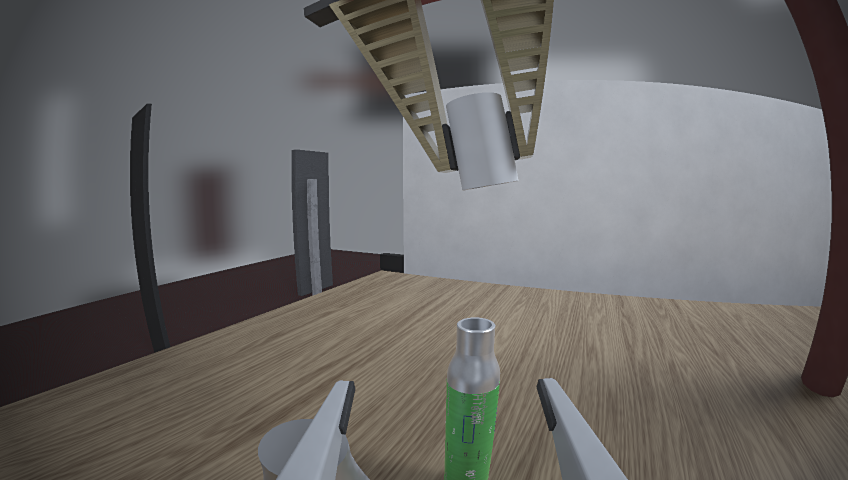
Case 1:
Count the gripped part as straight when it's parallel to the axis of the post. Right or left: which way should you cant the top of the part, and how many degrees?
Right, 11 degrees

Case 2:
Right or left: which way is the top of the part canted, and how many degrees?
Left, 11 degrees

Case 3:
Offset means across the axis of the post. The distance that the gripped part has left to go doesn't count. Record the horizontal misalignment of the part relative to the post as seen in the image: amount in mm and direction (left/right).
4.0 mm right

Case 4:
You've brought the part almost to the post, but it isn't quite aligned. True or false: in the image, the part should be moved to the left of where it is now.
True

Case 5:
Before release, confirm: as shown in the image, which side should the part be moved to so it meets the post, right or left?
Left
